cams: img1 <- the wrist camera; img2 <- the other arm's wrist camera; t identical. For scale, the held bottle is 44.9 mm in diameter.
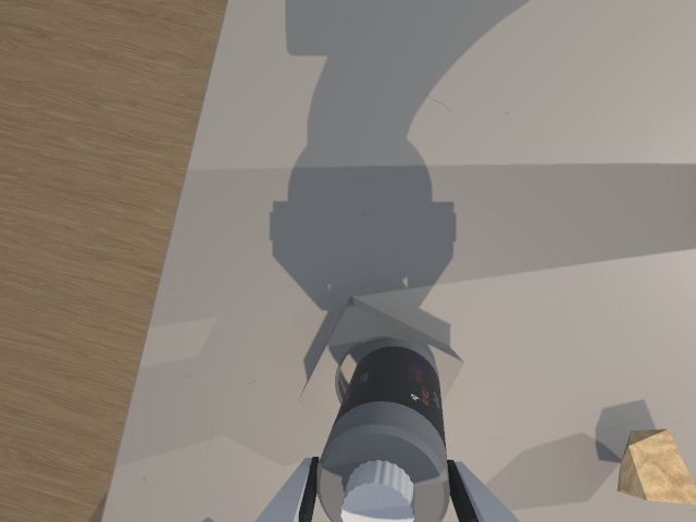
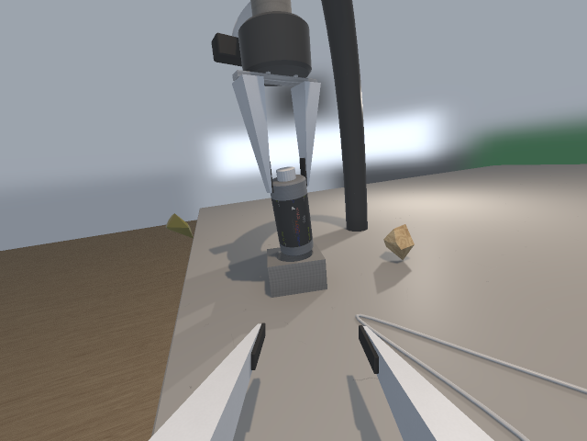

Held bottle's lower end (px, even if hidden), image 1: [396, 378]
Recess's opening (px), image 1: [381, 382]
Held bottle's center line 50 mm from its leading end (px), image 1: [390, 423]
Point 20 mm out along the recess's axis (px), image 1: [382, 394]
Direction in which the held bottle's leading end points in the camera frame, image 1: [0.16, -0.14, 0.98]
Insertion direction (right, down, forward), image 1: [0.04, -0.02, 1.00]
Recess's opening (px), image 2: [294, 253]
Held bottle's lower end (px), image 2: [297, 247]
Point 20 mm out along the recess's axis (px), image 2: [292, 239]
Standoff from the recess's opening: 5 mm
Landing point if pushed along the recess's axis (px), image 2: [297, 251]
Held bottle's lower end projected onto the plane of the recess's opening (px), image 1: [396, 375]

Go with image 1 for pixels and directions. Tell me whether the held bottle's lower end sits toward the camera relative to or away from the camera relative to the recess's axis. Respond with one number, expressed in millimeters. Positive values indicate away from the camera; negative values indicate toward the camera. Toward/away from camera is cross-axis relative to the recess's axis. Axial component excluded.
-2

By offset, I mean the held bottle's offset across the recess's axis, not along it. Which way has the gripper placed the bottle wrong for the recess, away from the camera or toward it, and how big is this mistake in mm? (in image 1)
Toward the camera, 2 mm.

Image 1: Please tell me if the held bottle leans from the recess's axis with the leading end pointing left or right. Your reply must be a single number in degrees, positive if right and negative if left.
8

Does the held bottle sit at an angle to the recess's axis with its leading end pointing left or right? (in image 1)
Right

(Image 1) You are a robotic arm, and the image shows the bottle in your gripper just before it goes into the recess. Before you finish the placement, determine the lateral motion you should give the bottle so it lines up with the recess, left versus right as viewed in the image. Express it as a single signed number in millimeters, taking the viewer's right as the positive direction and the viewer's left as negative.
-9 mm

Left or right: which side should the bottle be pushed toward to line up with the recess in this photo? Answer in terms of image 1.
left

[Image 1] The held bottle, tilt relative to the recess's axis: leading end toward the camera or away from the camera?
Toward

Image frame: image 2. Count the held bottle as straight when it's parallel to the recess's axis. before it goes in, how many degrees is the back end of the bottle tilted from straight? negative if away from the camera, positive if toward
+9°

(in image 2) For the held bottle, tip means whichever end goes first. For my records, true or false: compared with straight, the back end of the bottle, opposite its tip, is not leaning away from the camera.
True

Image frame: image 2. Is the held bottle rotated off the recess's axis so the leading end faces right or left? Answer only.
Right

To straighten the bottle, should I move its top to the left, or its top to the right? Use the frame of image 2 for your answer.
Top to the right
